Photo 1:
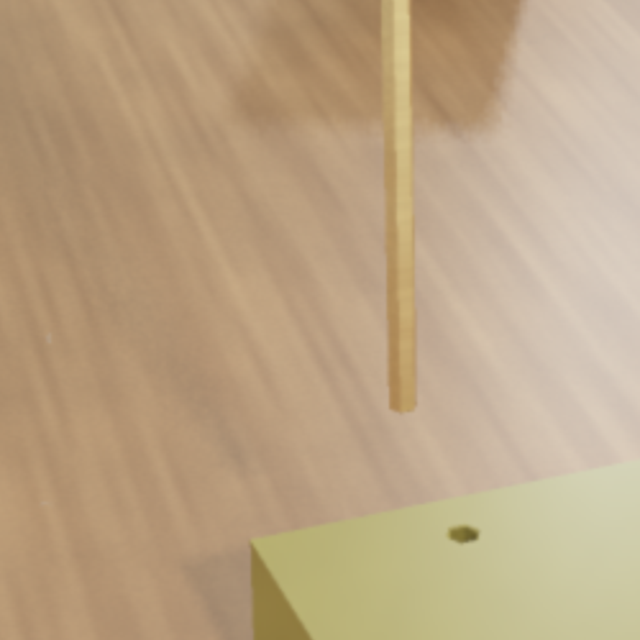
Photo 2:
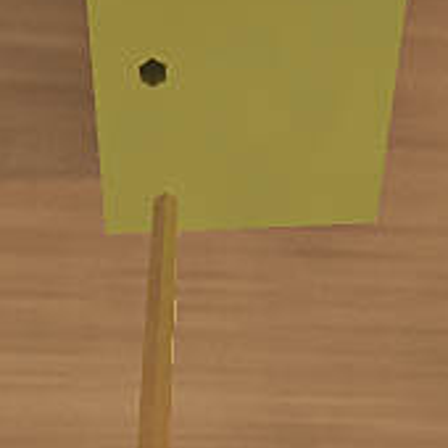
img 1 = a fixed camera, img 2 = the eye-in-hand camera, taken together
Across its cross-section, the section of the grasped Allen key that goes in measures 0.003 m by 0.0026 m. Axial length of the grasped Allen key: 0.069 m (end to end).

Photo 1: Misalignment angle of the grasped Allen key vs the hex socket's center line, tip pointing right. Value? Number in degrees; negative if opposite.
1
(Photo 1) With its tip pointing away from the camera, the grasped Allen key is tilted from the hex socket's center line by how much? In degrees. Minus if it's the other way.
-4
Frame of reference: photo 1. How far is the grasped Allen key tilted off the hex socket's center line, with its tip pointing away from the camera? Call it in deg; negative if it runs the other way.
-4
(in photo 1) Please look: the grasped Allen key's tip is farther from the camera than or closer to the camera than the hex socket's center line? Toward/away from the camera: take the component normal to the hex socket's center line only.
closer
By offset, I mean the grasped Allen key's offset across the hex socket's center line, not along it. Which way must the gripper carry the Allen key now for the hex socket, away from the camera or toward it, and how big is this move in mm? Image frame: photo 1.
Away from the camera, 3.1 mm.
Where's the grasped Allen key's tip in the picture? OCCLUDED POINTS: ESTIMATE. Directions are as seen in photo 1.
(402, 407)
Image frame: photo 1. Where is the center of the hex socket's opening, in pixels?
(463, 533)
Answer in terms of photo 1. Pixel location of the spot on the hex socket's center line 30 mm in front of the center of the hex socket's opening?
(469, 279)
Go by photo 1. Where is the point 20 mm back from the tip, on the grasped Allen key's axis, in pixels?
(399, 221)
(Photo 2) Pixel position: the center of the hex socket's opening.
(153, 73)
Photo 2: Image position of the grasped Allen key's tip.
(166, 203)
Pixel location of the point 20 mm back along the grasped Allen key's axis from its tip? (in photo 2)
(160, 312)
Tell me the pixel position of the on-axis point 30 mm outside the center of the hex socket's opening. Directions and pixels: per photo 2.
(167, 208)
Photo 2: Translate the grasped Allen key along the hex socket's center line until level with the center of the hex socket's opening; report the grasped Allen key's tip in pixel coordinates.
(158, 131)
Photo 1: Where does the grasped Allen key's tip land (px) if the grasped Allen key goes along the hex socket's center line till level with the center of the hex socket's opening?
(401, 549)
